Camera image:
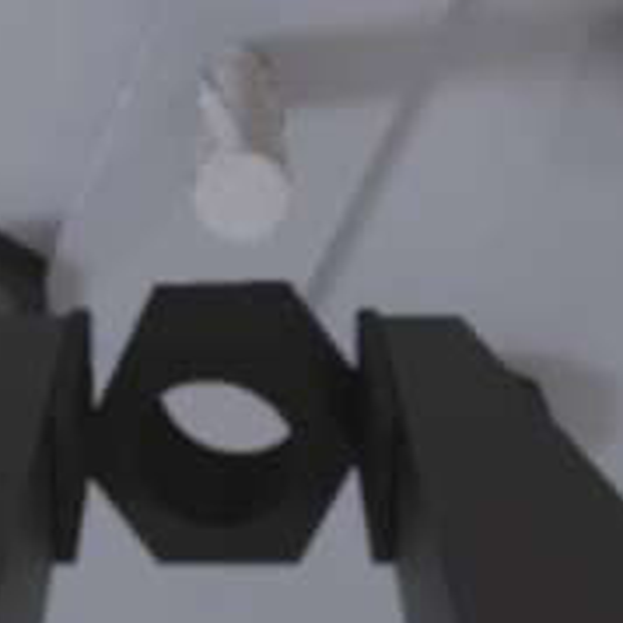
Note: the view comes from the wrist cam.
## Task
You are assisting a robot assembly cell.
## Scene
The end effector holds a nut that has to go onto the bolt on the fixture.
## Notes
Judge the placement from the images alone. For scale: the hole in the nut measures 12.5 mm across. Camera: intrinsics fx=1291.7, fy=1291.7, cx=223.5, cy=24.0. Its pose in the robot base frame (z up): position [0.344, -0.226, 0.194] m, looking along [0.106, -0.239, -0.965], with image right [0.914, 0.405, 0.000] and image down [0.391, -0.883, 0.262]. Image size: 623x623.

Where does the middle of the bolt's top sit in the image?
[243, 198]

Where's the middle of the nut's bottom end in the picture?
[233, 385]

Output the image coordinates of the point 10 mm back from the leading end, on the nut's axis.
[214, 454]

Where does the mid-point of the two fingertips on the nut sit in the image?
[224, 376]

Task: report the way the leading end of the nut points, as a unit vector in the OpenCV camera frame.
[0.15, -0.26, 0.95]

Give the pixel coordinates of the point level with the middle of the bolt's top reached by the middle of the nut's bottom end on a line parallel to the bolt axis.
[230, 177]

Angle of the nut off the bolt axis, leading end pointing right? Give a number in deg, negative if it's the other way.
8

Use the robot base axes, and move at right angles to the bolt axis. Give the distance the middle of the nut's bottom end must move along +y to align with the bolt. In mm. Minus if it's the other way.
-1.8

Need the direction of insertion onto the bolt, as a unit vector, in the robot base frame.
[0.00, 0.00, -1.00]

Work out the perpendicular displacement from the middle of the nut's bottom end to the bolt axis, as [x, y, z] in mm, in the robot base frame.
[2.4, -1.8, 0.0]

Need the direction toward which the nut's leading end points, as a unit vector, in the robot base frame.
[0.13, 0.06, -0.99]

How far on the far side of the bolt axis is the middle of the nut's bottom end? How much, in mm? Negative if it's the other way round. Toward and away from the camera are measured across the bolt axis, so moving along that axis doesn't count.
-2.6

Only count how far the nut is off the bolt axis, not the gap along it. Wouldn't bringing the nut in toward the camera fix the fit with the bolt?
No

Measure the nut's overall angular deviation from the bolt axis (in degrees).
8 degrees
